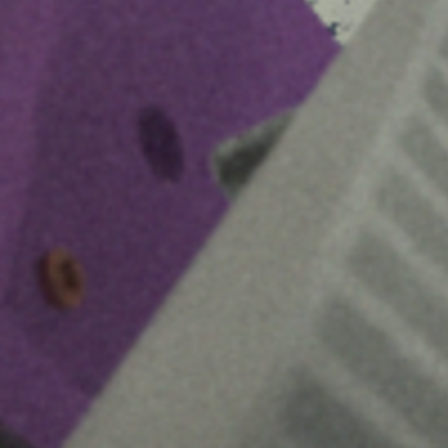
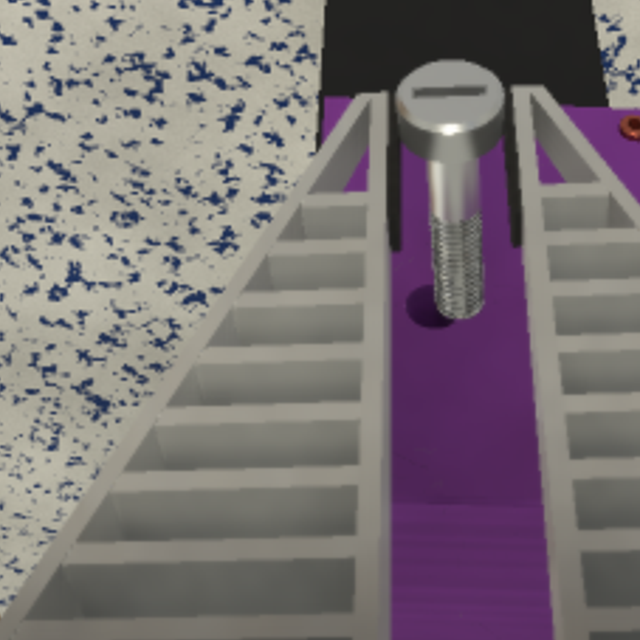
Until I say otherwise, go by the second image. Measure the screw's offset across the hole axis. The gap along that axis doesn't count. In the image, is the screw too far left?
No

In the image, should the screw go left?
Yes

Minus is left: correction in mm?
-3.2 mm

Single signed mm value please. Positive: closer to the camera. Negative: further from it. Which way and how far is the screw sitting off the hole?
3.5

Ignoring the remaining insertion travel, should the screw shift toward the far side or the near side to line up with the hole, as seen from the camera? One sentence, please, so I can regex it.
It should shift toward the far side.

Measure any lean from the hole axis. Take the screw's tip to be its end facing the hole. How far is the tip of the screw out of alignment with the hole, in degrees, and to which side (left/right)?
6 degrees, right

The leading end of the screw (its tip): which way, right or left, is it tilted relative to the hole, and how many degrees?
Right, 6°

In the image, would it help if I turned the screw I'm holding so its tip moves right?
No
